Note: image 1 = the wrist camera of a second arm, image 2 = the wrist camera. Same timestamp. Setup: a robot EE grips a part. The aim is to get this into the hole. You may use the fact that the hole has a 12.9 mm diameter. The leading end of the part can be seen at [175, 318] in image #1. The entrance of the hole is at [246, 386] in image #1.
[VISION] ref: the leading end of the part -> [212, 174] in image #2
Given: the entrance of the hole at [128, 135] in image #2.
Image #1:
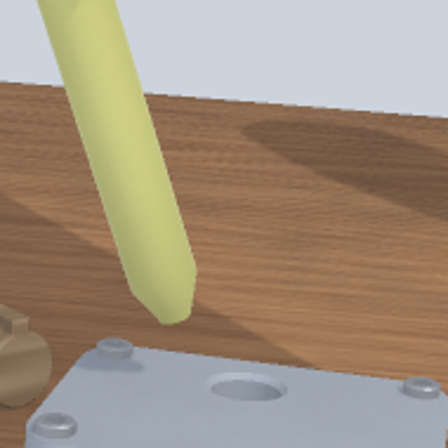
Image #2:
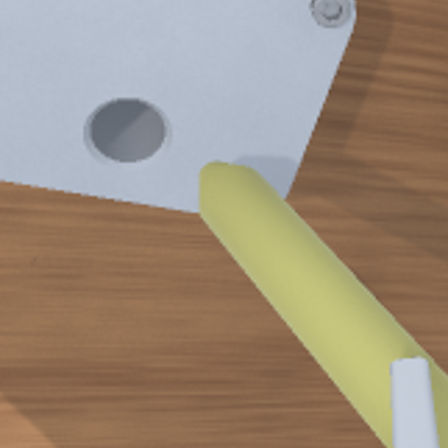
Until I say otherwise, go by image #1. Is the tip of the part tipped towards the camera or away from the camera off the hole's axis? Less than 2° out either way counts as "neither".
neither

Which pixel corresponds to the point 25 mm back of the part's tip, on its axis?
[133, 182]

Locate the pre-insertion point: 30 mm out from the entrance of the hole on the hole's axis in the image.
[261, 221]

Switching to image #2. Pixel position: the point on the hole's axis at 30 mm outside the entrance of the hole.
[134, 238]

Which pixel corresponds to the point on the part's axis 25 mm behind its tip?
[284, 258]

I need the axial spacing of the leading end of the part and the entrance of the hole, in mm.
11.8

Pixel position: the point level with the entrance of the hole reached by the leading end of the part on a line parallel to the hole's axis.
[206, 138]

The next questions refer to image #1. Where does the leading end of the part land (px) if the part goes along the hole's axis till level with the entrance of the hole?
[171, 381]

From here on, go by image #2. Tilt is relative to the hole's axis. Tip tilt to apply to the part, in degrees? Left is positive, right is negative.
-20°

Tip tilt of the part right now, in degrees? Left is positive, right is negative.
+20°
